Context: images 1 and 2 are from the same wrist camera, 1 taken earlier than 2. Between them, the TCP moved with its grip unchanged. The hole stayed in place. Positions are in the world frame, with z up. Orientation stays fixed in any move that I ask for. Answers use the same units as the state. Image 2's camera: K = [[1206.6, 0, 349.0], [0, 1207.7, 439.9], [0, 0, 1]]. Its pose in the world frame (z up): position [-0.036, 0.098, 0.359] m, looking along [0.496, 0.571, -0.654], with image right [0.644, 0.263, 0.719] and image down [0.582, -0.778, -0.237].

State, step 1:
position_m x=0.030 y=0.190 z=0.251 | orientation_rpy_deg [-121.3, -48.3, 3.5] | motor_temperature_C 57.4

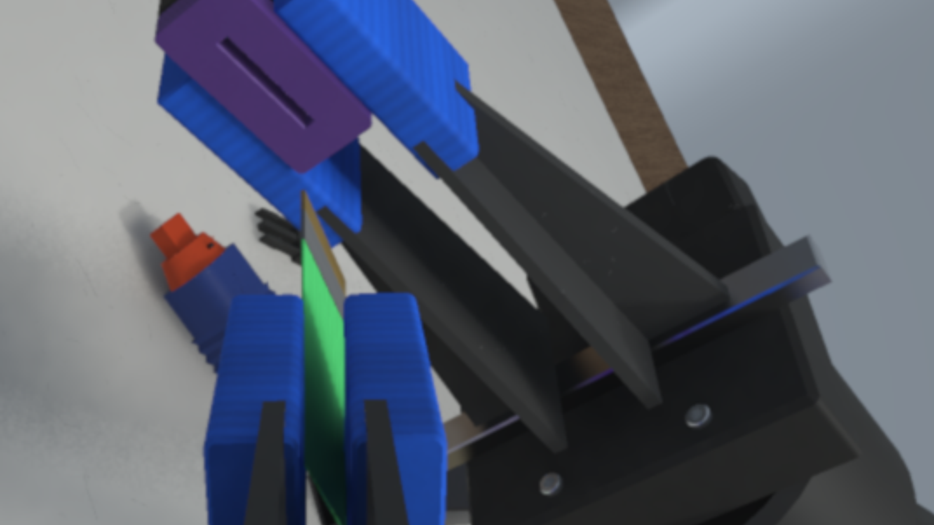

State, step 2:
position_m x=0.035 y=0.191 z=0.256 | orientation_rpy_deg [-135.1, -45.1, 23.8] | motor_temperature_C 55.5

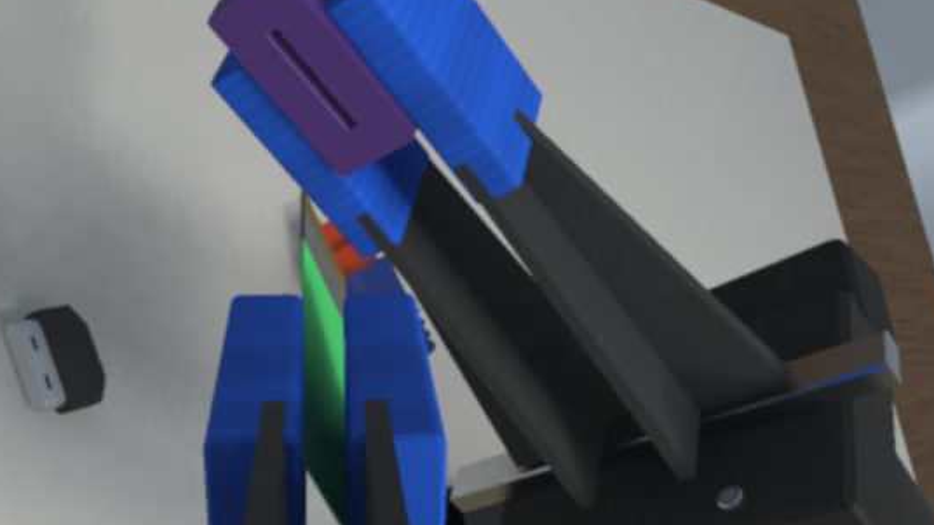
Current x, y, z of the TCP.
x=0.035 y=0.191 z=0.256
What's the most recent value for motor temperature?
55.5 C
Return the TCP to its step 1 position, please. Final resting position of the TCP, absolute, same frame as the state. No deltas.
x=0.030 y=0.190 z=0.251
